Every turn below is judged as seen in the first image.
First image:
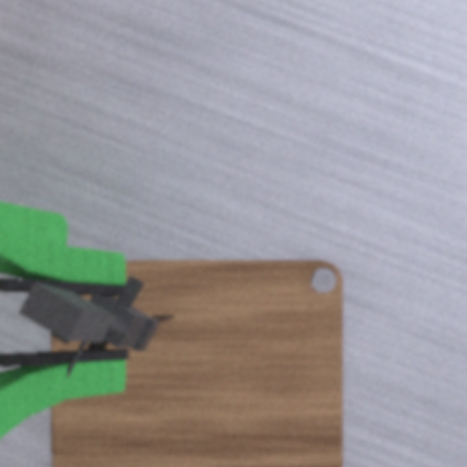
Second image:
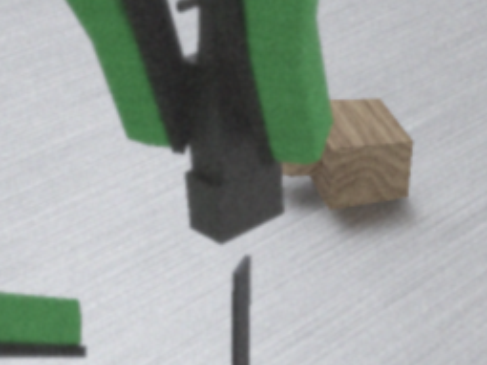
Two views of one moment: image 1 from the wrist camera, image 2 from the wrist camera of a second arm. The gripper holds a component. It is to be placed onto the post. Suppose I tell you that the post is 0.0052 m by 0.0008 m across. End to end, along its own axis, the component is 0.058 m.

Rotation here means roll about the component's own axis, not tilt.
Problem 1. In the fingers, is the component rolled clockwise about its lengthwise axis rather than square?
yes
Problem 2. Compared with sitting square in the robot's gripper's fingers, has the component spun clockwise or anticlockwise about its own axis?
clockwise
